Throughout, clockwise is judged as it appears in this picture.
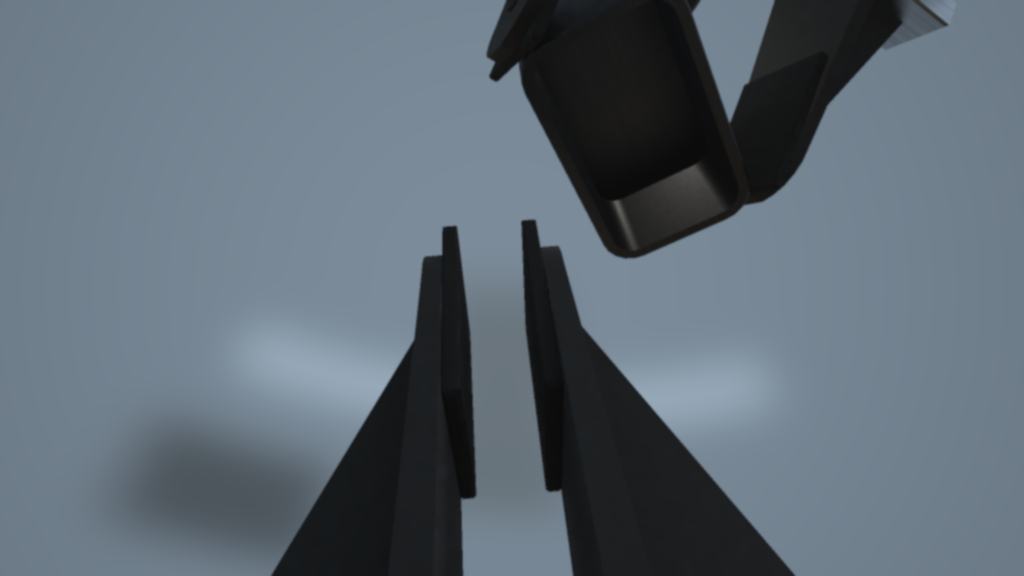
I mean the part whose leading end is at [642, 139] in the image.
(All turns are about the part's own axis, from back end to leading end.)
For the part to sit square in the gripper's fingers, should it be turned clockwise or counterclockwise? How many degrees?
32 degrees counterclockwise

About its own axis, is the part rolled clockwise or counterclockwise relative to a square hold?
clockwise
